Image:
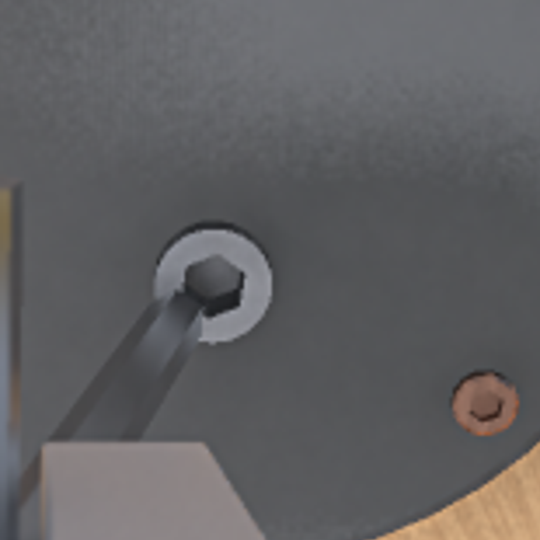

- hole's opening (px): (213, 286)
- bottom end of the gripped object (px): (176, 318)
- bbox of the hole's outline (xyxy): [181, 255, 244, 317]
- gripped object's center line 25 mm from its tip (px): (127, 392)
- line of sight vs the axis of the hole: 15 deg
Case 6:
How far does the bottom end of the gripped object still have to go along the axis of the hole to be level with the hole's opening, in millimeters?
Hard to tell from nearly end-on: probably 0 to 16 mm. A side view would settle it.
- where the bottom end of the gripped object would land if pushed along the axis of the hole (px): (176, 313)
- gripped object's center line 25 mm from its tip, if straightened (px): (174, 403)
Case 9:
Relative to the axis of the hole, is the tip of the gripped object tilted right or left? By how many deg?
right, 9 deg
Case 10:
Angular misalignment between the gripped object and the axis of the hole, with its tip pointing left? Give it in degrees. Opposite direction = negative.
-9
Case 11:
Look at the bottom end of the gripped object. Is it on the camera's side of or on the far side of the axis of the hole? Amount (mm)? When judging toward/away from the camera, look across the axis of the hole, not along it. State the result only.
far side, 3 mm
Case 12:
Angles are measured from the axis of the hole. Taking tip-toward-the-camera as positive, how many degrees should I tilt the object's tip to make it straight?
2 degrees
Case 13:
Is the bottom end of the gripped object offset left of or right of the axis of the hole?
left
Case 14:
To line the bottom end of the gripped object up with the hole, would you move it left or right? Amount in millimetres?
right, 3 mm
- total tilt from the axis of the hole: 9 deg
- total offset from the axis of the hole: 4 mm
